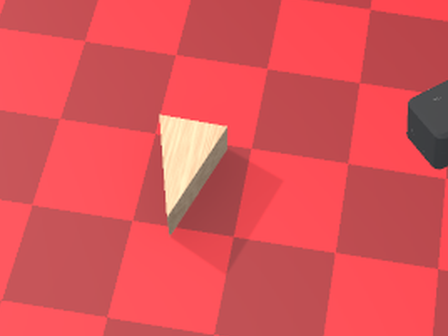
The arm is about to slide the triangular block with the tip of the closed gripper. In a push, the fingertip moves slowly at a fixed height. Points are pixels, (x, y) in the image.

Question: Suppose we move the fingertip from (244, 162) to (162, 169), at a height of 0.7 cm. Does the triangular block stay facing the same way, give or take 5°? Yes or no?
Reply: No
